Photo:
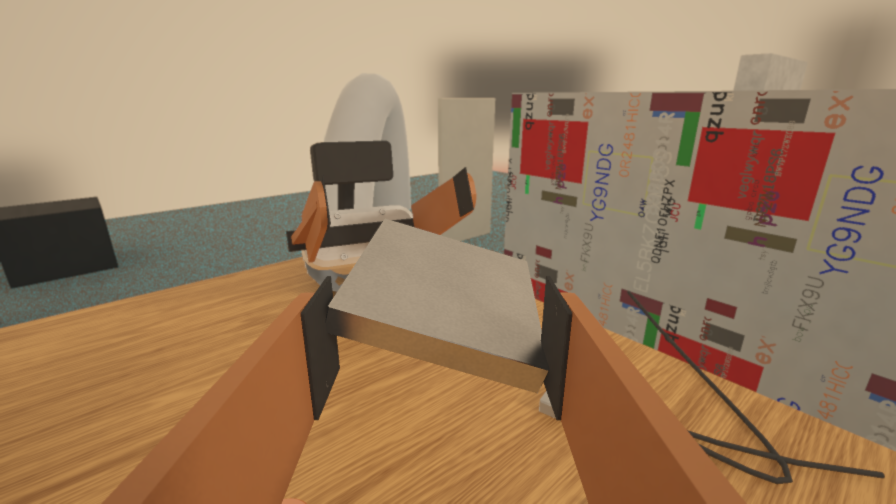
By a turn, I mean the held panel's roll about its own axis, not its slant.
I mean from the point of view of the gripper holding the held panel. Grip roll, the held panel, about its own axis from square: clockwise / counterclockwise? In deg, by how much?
16 deg clockwise

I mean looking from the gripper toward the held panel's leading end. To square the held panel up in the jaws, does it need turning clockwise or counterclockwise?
counterclockwise

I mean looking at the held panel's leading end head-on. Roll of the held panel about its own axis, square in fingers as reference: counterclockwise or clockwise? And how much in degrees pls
16 deg counterclockwise
